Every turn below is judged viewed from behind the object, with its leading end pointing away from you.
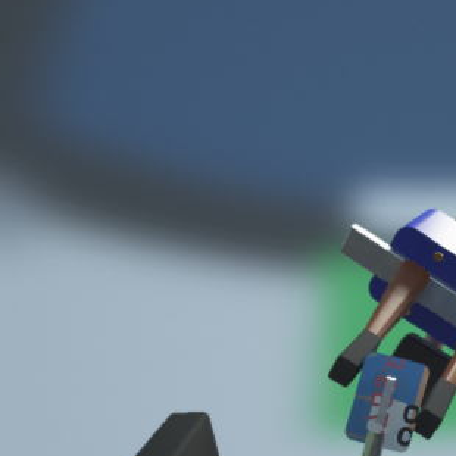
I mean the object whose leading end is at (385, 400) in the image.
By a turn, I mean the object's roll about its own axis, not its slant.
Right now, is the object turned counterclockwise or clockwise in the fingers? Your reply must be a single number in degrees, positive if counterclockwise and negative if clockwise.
-17
